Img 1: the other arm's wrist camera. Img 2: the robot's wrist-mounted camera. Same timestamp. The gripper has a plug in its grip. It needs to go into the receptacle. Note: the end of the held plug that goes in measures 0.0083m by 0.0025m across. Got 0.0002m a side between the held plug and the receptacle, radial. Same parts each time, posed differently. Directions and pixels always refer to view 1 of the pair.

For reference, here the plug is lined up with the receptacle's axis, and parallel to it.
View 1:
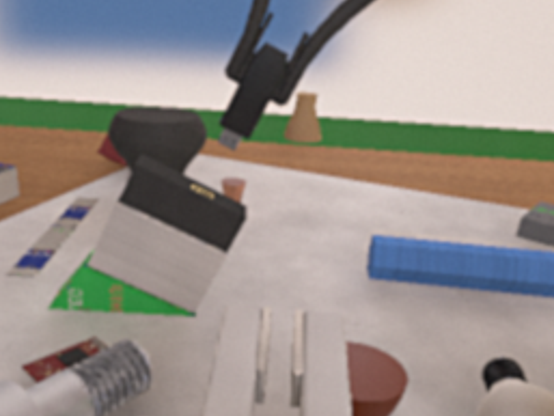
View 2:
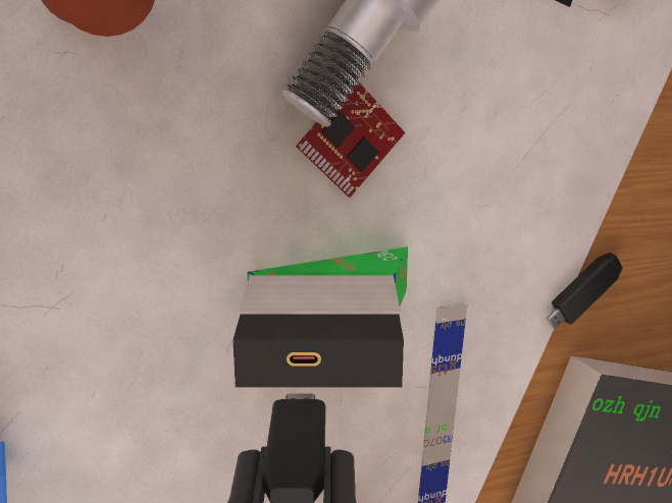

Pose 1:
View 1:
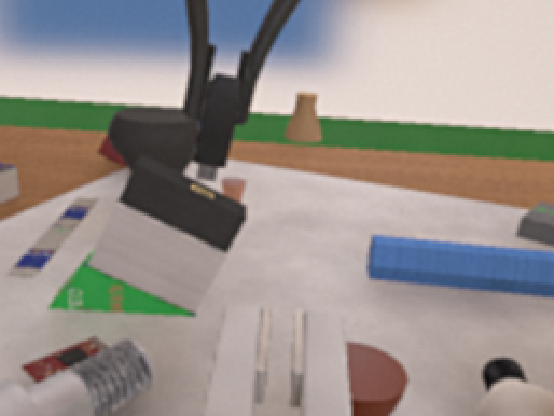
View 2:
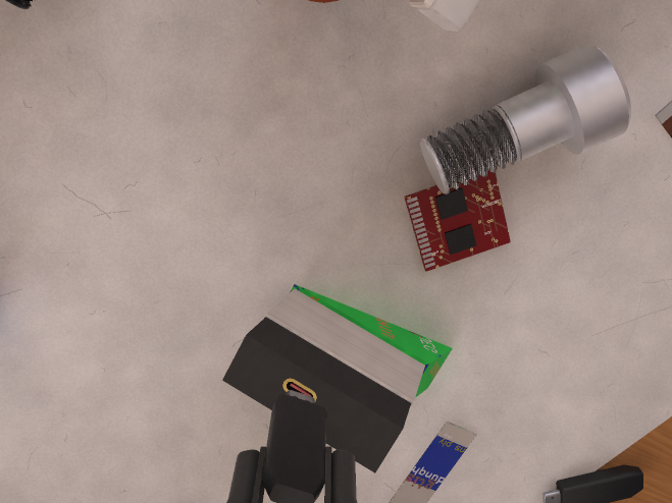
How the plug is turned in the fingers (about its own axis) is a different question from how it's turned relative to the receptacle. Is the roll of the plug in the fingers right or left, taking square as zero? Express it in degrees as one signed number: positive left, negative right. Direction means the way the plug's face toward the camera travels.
21
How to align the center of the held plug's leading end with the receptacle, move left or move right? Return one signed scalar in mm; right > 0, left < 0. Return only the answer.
1.0
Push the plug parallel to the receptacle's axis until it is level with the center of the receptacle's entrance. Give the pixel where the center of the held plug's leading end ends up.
x=199, y=191
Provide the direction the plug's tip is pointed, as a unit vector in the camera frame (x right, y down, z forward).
[-0.21, 0.90, 0.38]

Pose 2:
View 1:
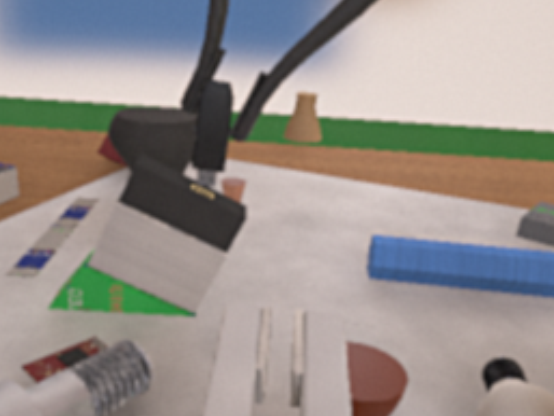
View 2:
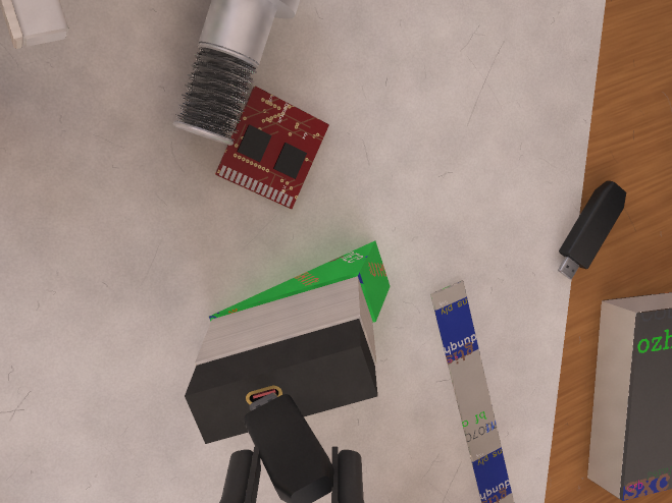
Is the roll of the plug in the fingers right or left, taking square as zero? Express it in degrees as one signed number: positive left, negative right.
-20
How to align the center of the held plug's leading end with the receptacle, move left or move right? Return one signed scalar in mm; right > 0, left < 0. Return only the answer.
-0.1
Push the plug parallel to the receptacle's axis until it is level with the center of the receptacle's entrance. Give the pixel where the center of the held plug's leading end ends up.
x=202, y=191
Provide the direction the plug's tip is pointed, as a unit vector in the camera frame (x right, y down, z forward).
[-0.13, 0.94, 0.31]
